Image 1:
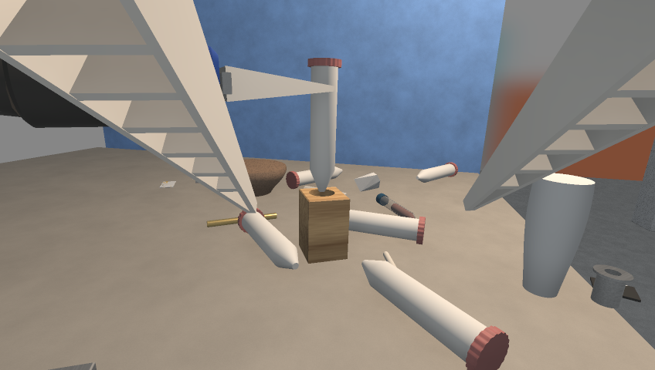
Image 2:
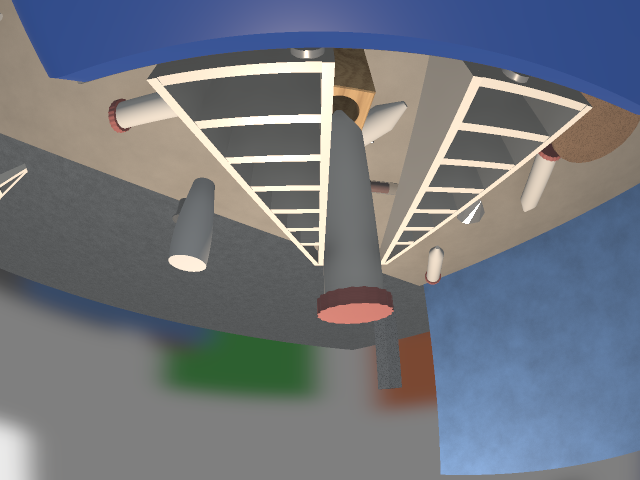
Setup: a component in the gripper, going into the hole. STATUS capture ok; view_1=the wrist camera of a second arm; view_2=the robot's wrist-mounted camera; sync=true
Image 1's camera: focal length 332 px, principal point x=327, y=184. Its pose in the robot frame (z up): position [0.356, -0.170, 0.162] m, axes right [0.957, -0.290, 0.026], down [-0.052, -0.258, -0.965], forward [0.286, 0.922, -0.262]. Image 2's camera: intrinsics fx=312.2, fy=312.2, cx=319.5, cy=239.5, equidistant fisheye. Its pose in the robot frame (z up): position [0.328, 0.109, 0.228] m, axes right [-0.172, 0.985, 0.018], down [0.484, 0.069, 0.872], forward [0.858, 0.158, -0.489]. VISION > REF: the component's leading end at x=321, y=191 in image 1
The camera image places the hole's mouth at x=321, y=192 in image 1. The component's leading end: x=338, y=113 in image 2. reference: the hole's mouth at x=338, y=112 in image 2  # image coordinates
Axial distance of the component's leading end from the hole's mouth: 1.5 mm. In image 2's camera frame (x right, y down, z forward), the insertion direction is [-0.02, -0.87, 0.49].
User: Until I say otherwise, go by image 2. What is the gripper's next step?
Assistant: It's lined up and straight, so push it straight in.
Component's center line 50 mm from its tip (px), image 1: x=322, y=142
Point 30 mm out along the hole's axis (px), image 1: x=322, y=164
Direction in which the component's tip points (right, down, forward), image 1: [-0.03, 0.97, 0.26]
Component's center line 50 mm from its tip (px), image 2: x=344, y=170
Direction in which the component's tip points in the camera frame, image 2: [-0.02, -0.87, 0.49]
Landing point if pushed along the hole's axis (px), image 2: x=338, y=112
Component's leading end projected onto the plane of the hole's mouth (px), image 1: x=321, y=192
